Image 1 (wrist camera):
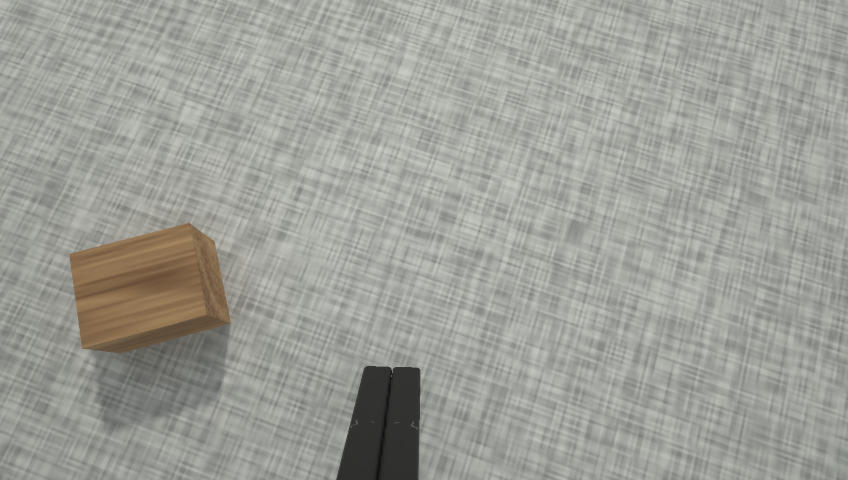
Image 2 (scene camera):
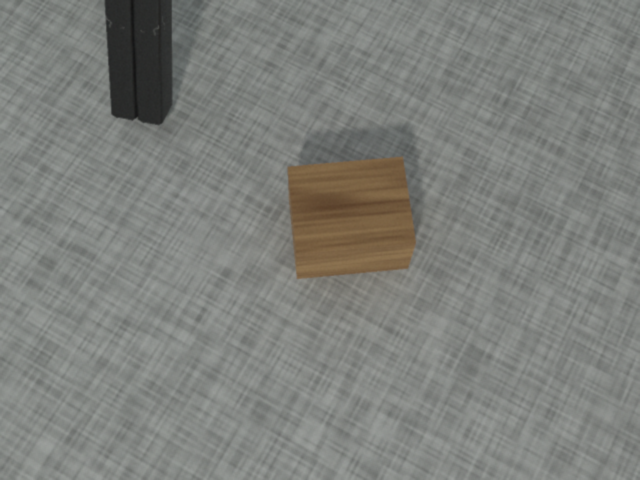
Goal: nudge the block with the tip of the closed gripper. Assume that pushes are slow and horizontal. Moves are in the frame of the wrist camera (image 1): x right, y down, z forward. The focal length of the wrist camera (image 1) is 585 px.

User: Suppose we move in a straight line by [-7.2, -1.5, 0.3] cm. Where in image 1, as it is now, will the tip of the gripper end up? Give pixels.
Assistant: [137, 329]

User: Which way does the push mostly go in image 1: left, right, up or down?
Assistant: left

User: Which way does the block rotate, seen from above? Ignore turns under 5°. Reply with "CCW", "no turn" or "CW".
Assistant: CW
